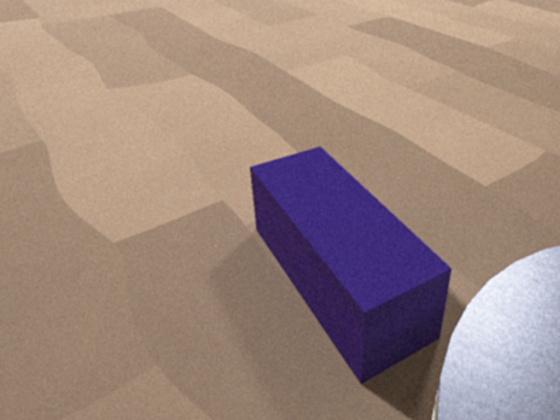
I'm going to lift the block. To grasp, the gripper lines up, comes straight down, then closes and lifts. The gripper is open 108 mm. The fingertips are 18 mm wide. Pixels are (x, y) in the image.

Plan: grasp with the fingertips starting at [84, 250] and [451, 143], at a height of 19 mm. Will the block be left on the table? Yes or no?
No
